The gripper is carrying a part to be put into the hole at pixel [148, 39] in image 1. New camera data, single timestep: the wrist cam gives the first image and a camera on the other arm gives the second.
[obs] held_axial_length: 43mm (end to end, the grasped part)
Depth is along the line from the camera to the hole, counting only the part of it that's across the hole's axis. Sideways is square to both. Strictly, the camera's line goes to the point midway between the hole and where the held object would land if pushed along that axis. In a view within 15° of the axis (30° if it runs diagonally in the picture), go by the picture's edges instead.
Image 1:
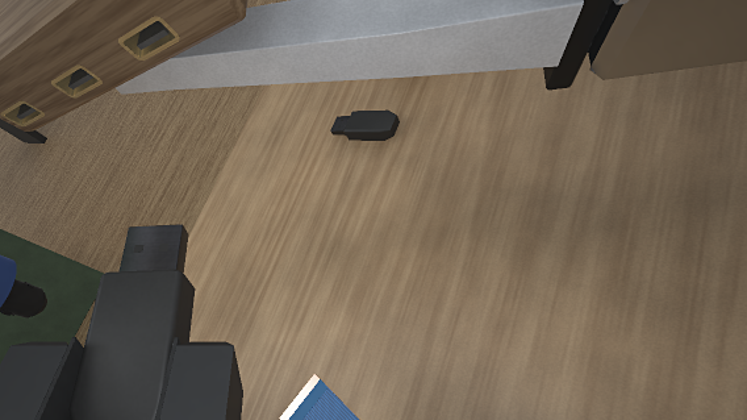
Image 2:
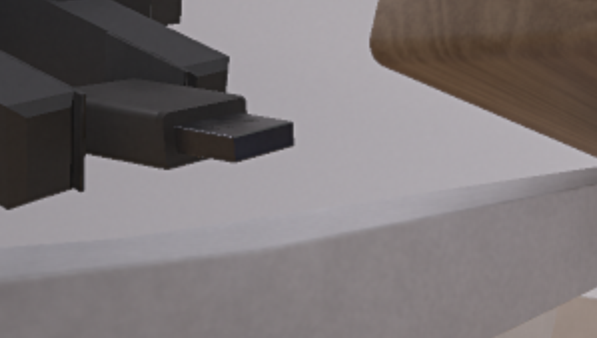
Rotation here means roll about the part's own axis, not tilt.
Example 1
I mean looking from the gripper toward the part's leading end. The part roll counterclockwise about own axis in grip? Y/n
yes

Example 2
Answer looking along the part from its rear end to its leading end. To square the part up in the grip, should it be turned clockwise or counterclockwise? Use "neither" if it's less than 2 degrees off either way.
clockwise

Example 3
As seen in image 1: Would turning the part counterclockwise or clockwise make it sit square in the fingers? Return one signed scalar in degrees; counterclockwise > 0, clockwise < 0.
-4

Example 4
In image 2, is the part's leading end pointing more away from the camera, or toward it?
toward
